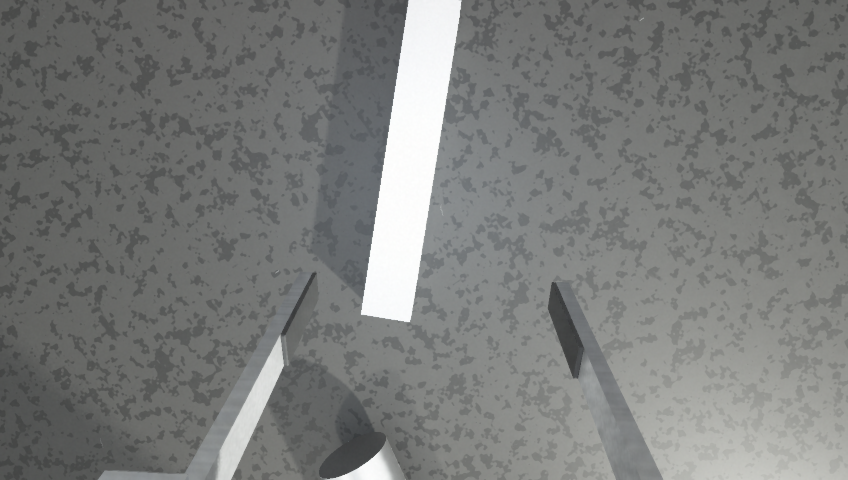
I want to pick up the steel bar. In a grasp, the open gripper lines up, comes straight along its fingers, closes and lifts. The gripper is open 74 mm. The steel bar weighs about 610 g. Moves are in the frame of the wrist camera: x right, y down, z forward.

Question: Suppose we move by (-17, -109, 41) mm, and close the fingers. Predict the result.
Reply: The fingers miss it, and close on air.

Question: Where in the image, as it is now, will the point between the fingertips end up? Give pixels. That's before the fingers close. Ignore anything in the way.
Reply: (389, 9)

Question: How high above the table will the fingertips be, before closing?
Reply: 47 mm

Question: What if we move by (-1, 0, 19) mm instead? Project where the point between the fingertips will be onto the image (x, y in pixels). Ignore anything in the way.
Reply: (429, 284)

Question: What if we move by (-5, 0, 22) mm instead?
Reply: (419, 284)

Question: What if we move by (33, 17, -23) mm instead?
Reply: (556, 360)

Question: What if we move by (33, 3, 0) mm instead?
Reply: (535, 300)
